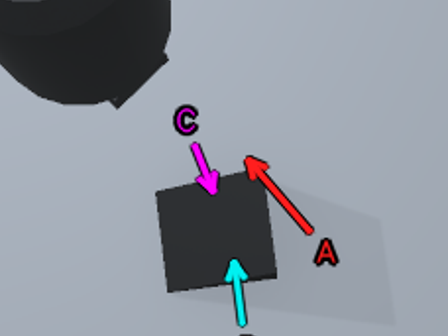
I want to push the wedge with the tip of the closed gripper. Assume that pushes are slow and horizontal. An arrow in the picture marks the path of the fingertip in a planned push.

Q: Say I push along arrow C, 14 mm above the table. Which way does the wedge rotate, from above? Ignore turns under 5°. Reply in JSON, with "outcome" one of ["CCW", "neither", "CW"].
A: {"outcome": "neither"}

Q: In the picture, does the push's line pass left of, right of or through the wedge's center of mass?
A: Through it

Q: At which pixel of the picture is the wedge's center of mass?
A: (230, 230)

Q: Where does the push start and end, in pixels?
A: From (194, 145) to (212, 190)
